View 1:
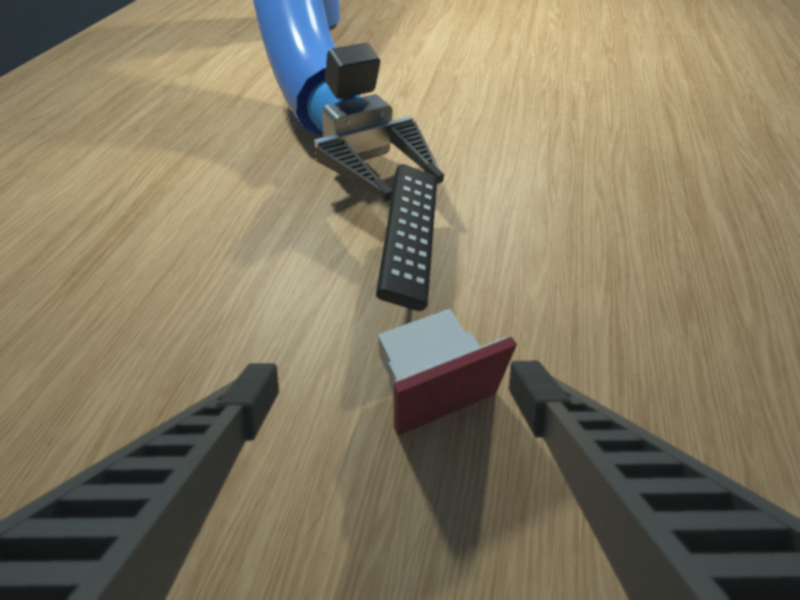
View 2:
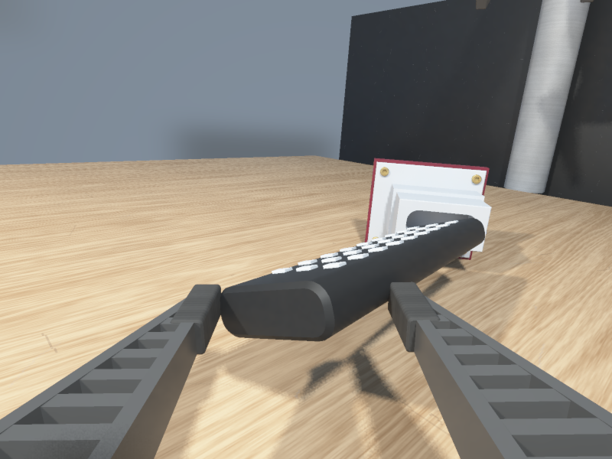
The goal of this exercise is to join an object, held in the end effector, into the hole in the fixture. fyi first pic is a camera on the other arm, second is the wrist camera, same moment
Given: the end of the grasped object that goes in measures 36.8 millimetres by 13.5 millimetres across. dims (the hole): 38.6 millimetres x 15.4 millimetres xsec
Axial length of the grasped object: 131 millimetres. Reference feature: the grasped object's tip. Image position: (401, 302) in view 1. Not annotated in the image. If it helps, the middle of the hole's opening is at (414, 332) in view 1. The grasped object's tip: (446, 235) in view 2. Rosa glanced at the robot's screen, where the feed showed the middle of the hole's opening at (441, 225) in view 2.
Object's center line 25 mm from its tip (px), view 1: (405, 272)
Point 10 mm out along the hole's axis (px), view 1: (407, 320)
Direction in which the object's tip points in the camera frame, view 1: [-0.11, 0.82, -0.56]
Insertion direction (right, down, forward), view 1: [0.40, 0.73, -0.56]
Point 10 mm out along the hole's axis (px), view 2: (444, 230)
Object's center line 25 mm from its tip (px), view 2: (428, 242)
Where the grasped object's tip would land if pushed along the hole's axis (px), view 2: (437, 222)
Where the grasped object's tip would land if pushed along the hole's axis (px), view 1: (417, 329)
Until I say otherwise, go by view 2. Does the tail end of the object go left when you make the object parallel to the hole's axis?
No
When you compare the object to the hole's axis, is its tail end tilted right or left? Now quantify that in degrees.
29.3° left
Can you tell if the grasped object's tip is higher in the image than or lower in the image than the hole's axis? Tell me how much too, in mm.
1.8 mm higher
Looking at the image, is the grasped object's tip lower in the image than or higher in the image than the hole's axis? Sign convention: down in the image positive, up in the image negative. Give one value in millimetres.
-1.8
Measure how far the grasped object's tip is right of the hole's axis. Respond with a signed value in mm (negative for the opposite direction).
-2.2
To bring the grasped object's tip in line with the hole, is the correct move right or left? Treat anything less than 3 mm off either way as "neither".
neither
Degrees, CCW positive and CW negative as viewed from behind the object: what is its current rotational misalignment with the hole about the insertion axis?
20.5°
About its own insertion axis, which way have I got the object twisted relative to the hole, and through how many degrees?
Counterclockwise, through 20.5 degrees.
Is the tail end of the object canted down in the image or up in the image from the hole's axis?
Up
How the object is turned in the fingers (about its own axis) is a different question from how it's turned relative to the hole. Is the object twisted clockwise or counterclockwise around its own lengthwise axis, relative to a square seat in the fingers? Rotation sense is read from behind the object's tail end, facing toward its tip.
Counterclockwise
